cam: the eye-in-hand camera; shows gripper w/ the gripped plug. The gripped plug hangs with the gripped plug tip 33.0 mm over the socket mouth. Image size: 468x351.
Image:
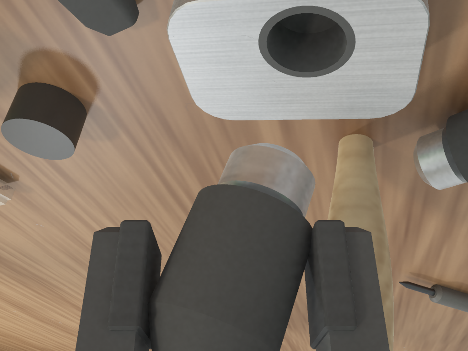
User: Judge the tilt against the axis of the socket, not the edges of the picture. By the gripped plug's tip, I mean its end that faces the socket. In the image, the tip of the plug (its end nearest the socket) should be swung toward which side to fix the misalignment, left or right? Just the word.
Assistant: left

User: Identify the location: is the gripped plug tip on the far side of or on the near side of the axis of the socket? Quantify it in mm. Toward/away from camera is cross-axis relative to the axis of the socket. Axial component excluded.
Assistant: far side, 1.7 mm

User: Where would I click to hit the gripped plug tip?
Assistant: x=275, y=162

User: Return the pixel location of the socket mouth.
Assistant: x=306, y=44

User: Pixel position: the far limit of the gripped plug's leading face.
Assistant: x=274, y=178

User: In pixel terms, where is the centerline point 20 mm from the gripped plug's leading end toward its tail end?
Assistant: x=243, y=246

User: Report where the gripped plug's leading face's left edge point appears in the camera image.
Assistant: x=246, y=154

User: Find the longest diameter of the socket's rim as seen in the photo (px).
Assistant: 80 px

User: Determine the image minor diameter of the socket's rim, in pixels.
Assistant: 59 px

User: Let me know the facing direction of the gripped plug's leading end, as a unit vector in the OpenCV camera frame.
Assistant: [0.35, -0.81, 0.47]

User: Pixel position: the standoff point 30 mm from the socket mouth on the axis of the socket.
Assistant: x=298, y=148

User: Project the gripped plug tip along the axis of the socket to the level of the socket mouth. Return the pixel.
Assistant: x=286, y=48
